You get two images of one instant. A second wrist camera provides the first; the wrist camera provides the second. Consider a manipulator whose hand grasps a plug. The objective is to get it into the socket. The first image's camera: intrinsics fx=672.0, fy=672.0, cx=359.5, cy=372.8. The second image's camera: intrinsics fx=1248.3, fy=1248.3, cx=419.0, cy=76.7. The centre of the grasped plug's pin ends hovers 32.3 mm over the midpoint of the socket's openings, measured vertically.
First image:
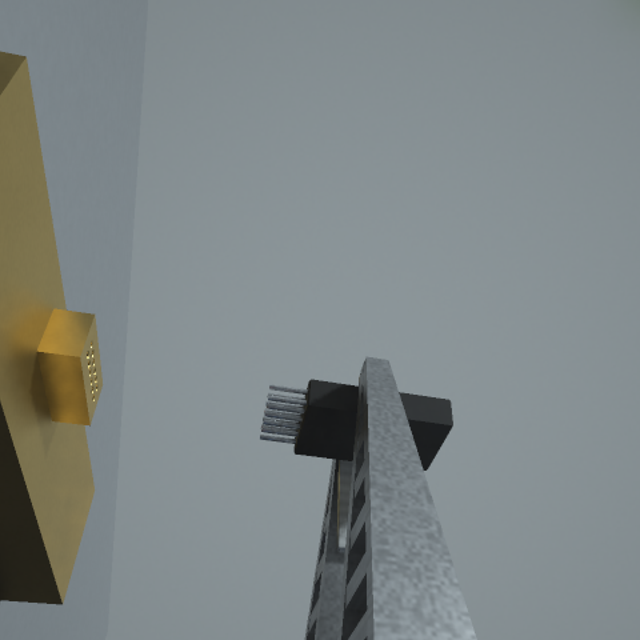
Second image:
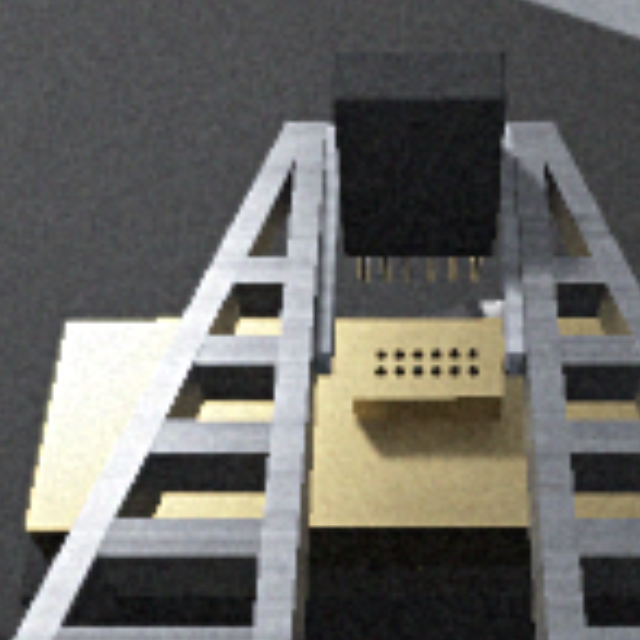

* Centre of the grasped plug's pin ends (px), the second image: (419, 268)
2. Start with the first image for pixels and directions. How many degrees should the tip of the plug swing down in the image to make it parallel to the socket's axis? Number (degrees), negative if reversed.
1
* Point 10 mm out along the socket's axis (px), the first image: (148, 379)
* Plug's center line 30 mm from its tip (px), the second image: (419, 105)
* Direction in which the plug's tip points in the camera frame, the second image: [0.00, 0.64, 0.76]
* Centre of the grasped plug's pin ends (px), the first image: (264, 412)
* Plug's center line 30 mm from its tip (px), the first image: (416, 433)
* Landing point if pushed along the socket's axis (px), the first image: (85, 390)
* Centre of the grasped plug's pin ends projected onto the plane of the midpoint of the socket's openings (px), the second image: (422, 396)
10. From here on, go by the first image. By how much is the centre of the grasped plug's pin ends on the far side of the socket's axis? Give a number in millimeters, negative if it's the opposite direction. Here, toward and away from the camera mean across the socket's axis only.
-3.5
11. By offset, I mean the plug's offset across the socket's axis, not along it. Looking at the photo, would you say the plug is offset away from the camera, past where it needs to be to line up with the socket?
No
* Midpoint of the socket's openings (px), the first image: (92, 371)
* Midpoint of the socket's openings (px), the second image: (427, 363)
